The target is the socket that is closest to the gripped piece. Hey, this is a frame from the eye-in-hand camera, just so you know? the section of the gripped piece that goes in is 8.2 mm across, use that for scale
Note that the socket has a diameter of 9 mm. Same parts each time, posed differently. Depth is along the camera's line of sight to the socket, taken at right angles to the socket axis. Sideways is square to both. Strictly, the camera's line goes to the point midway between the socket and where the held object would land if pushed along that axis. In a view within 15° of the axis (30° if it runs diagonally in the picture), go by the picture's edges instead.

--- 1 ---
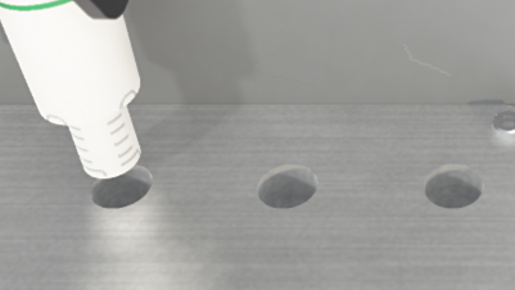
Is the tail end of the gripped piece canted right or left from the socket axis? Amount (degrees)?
Left, 2°

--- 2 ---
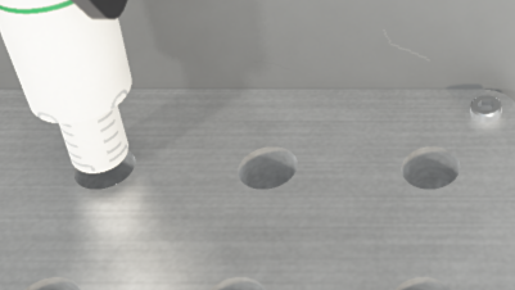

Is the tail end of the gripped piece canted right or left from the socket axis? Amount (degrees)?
0°

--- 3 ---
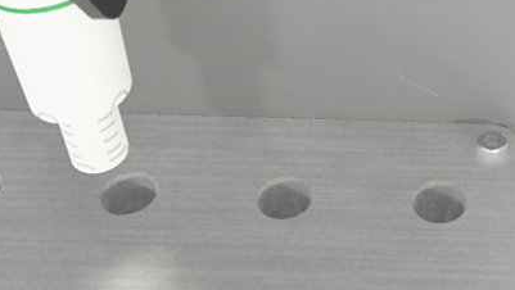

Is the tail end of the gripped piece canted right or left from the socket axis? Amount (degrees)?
Left, 2°

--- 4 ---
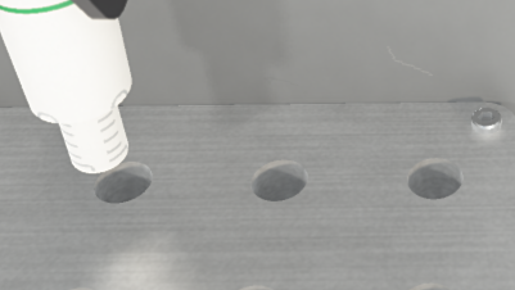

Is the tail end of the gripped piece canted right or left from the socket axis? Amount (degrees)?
0°

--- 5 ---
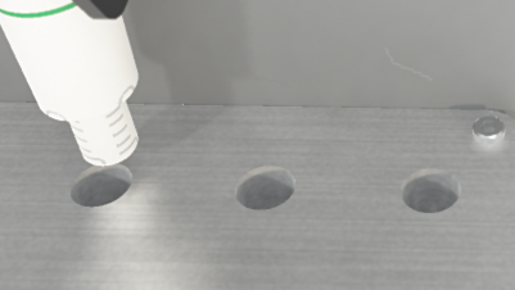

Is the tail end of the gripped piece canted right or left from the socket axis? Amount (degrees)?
Left, 3°
